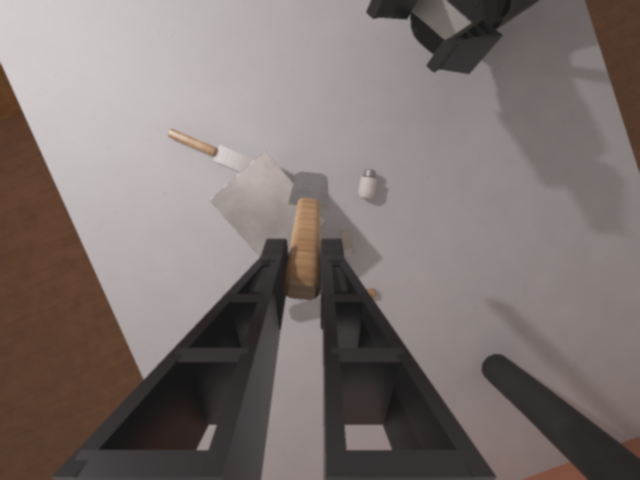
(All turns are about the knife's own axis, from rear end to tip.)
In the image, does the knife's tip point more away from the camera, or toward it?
away

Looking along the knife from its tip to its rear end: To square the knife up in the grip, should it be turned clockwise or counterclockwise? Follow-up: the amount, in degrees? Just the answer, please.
clockwise, 5.8°
